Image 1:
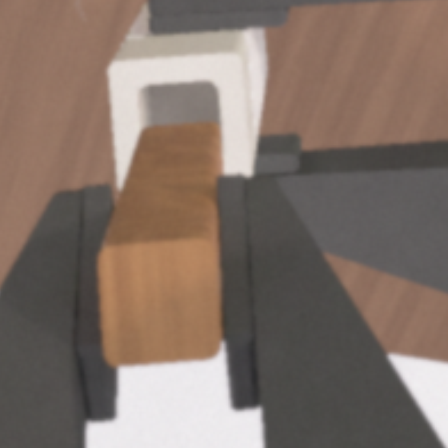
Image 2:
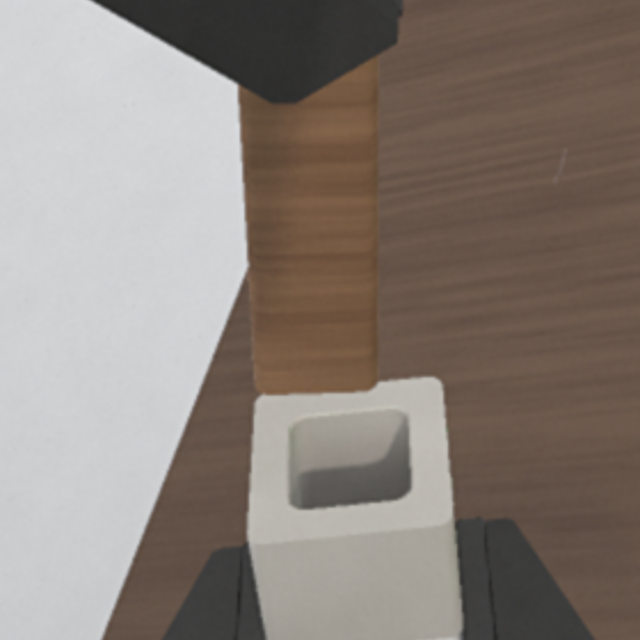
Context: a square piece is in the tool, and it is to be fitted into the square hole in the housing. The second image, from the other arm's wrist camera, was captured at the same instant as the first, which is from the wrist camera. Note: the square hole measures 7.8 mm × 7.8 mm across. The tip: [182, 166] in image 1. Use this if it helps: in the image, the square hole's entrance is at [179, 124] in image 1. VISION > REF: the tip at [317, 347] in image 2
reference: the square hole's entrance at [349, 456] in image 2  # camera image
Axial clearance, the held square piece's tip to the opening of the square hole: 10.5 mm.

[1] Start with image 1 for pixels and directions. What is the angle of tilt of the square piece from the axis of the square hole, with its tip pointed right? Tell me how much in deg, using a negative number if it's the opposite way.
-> -1
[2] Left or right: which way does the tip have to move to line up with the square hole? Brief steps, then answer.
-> Tip at [182, 166], square hole at [179, 124]
Gap along the axis ≈ 10.5 mm
Pushed straight in, it lands at [191, 133]
Its miss has a component of 14.0 px right
Scale that way ≈ 10.51 px/mm
Offset = 14.0 / 10.51 = 1.3 mm
Answer: Left
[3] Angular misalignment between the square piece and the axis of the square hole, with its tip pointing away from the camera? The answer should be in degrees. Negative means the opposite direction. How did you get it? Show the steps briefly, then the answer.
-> Tip at [182, 166]
30 mm back along its center line: [167, 253]
If it were straight, that would be at [144, 293]
The difference has a component of 43.6 px closer to the camera
At about 14.27 px/mm, that's 43.6 / 14.27 = 3.1 mm
Its rear end leans asin(3.1 / 30) = 6° that way, so its tip points farther from the camera
Answer: 6
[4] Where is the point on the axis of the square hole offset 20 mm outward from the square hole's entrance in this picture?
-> [158, 189]
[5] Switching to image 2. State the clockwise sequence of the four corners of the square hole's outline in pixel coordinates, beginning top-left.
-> [290, 417], [407, 405], [412, 497], [287, 510]
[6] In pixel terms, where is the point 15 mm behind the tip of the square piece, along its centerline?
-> [312, 157]
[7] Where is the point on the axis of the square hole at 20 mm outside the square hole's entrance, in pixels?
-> [317, 212]
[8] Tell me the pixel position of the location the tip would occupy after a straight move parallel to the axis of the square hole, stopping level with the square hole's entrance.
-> [334, 469]
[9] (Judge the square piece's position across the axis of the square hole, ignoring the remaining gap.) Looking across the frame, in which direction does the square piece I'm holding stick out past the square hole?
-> To the left.
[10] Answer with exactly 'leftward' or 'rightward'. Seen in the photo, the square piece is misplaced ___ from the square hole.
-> leftward
